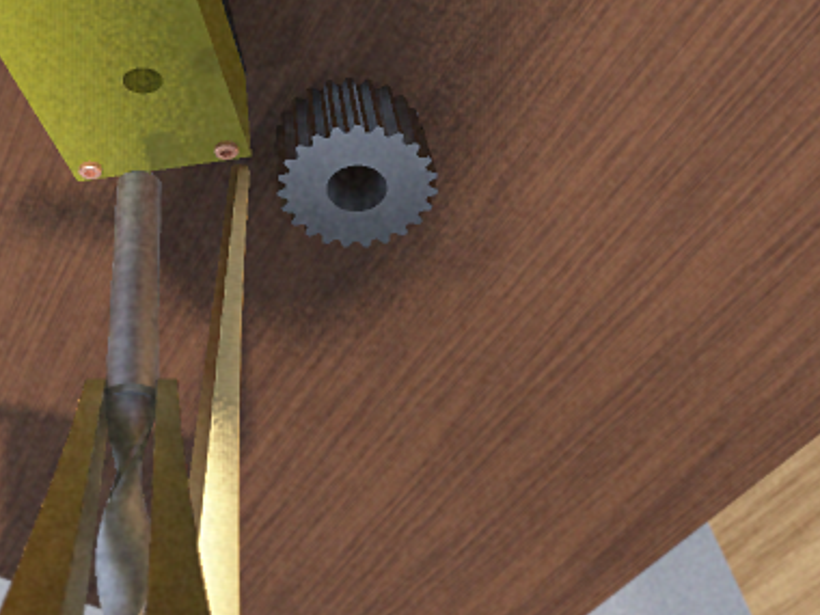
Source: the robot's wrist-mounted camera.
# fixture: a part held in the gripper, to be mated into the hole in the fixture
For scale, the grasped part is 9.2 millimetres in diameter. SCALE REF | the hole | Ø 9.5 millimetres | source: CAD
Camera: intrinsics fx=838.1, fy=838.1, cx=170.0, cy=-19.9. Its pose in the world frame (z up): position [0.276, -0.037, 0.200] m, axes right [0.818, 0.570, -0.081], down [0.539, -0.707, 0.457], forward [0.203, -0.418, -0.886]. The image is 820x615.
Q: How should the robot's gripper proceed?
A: It's lined up and straight, so push it straight in.
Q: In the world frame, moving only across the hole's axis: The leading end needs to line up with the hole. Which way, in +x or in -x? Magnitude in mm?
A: 0.0 mm
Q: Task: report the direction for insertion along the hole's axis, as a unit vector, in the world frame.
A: [-0.23, 0.20, -0.95]
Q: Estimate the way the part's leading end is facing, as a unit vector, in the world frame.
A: [-0.23, 0.20, -0.95]
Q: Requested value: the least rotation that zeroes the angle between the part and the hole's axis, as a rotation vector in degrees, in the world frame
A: [0, 0, 0]
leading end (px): (139, 180)
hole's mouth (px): (142, 80)
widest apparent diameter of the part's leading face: 35 px
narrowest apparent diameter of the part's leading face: 19 px
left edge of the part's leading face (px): (121, 179)
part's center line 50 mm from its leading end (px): (130, 437)
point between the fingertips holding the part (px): (132, 406)
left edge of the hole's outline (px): (122, 80)
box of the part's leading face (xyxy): [122, 170, 156, 189]
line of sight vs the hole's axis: 51.0°
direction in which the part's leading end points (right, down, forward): [0.00, -0.70, 0.72]
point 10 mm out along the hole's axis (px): (141, 115)
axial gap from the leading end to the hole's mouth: 26.8 mm
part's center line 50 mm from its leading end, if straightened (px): (130, 437)
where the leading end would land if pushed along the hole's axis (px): (142, 80)
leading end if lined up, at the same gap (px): (139, 180)
